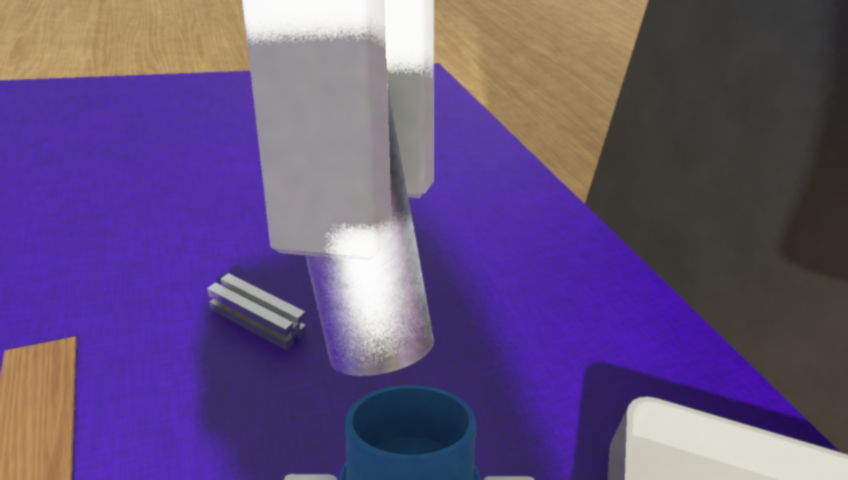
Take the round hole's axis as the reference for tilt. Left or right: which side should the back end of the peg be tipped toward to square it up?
Right
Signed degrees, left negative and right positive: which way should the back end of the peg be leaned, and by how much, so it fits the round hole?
+10.6°
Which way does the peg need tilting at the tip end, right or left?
Left
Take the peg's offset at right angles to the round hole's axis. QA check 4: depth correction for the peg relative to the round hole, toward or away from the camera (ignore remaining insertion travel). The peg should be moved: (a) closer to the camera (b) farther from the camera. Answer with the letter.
a
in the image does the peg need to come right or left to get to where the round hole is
right
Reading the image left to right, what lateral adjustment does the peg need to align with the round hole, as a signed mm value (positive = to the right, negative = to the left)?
+5 mm
